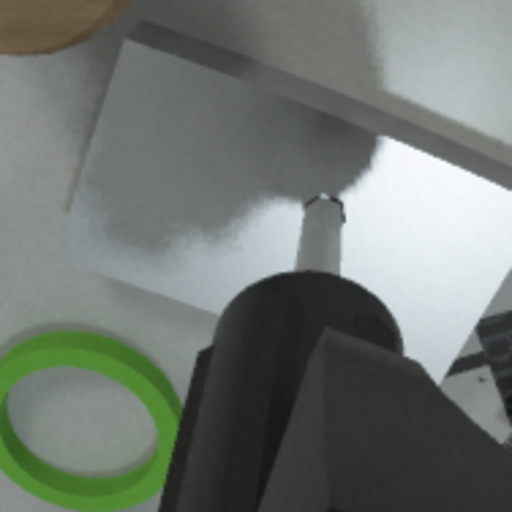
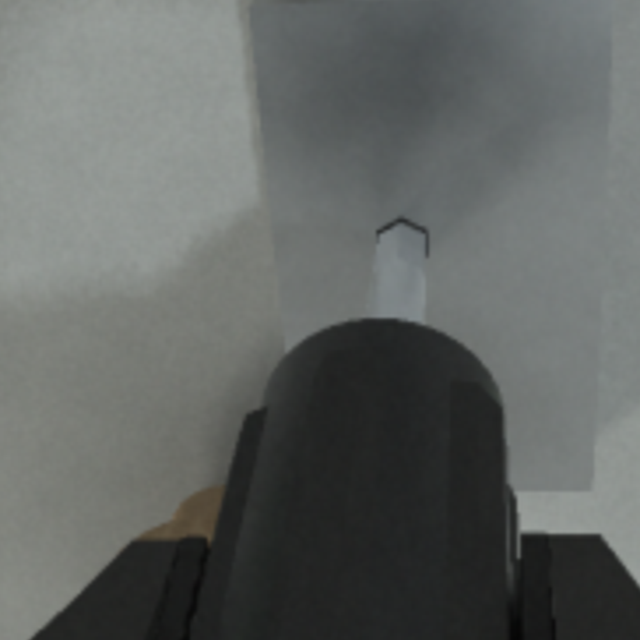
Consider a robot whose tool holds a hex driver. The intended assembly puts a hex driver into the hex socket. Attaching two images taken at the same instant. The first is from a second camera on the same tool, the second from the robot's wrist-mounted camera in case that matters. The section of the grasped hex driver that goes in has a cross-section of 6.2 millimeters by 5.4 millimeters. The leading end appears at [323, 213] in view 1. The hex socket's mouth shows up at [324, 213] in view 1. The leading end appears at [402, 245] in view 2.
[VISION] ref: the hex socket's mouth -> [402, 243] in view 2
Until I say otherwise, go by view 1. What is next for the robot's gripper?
It's lined up and straight, so guide it straight in.
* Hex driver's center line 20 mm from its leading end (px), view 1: [316, 279]
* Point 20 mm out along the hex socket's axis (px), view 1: [316, 278]
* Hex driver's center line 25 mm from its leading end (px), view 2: [390, 354]
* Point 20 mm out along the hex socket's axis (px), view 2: [392, 328]
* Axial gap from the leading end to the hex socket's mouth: 0.2 mm
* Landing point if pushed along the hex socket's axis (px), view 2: [402, 244]
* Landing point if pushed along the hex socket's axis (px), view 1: [324, 213]

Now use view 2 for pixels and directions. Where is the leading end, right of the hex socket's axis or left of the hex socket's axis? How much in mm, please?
0.0 mm
